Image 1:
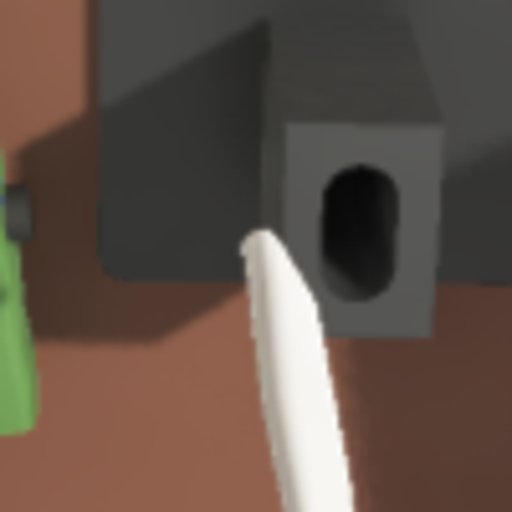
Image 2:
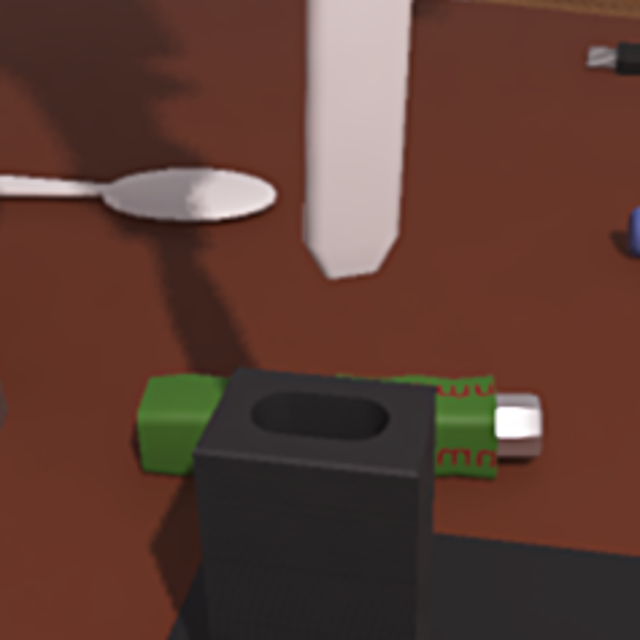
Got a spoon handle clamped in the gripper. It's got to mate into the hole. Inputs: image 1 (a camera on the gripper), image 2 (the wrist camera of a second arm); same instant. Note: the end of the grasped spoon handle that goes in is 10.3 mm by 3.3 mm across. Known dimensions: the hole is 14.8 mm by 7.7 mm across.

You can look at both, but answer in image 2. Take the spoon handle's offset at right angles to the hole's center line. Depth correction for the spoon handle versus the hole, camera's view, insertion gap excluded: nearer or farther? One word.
nearer
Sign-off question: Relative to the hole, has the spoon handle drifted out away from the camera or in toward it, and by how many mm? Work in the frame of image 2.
Out away from the camera, 8.2 mm
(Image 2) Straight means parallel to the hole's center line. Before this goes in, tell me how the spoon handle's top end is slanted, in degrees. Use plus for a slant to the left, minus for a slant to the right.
-3°
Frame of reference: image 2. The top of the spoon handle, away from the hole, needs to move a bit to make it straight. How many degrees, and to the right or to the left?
3° to the left
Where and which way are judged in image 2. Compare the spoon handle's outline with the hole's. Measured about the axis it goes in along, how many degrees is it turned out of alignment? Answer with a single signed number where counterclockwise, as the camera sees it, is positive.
+31 degrees
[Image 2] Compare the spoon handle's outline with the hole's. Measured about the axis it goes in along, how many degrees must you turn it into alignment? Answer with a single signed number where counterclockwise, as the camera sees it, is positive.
-31 degrees
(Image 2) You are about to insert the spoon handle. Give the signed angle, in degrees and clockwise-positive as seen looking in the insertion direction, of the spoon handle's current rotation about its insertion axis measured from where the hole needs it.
-31°
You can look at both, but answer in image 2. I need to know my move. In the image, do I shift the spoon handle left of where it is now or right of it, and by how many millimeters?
Left of it, 3.6 mm
